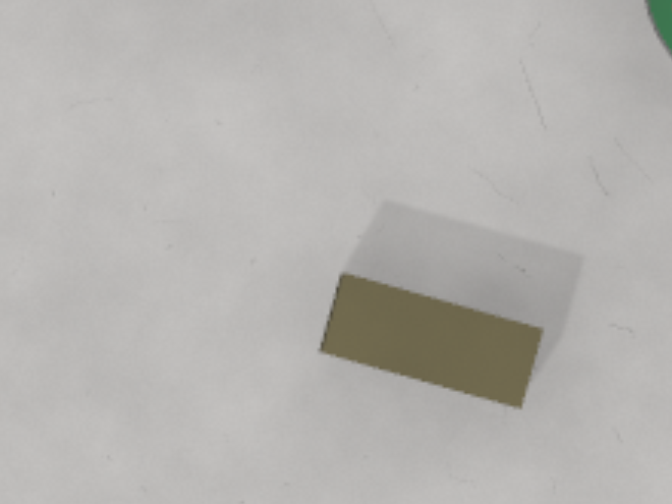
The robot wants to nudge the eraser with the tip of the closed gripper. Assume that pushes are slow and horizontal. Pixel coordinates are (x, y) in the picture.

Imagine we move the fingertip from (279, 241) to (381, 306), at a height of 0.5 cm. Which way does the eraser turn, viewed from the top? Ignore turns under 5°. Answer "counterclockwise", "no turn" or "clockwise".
no turn
